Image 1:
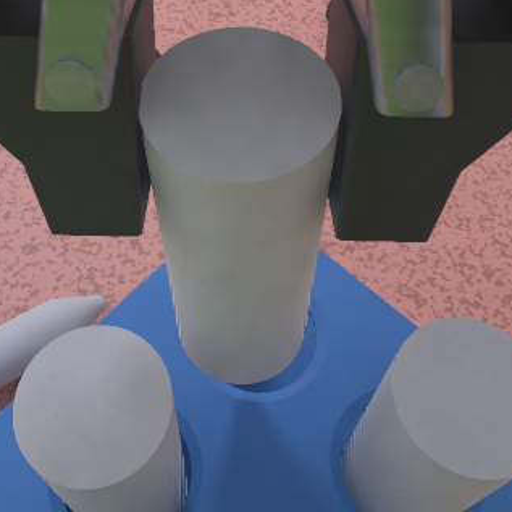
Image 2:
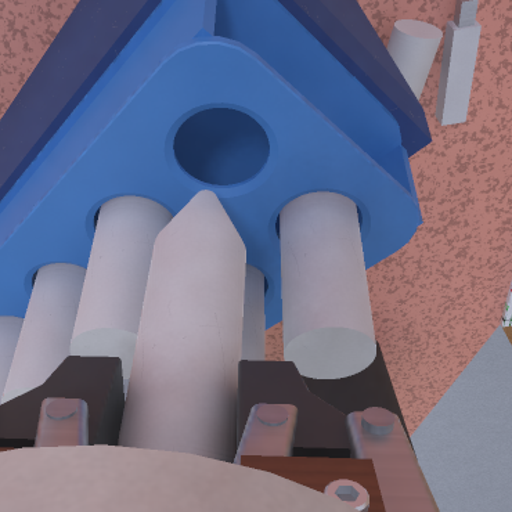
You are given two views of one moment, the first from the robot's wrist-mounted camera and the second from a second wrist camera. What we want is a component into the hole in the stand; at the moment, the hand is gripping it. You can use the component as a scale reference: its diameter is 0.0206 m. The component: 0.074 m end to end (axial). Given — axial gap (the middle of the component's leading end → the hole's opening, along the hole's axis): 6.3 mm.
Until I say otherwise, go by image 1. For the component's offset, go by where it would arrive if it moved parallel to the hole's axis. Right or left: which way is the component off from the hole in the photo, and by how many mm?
Left, 2.6 mm
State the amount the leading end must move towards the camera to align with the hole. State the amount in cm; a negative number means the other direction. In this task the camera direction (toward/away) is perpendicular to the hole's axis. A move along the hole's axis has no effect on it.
-0.85
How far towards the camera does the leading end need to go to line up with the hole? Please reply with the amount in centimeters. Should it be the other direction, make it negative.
-0.85
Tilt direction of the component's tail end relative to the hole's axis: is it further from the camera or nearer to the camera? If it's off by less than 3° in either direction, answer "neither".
neither
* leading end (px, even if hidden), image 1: [241, 361]
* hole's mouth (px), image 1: [258, 331]
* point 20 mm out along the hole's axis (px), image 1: [263, 287]
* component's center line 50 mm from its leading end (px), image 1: [240, 218]
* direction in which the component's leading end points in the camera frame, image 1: [0.03, 0.62, 0.78]
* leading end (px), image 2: [206, 198]
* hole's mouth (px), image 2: [221, 153]
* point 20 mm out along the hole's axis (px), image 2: [217, 211]
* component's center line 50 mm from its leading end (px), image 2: [186, 370]
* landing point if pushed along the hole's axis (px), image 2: [207, 181]
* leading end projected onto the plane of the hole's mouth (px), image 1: [240, 373]
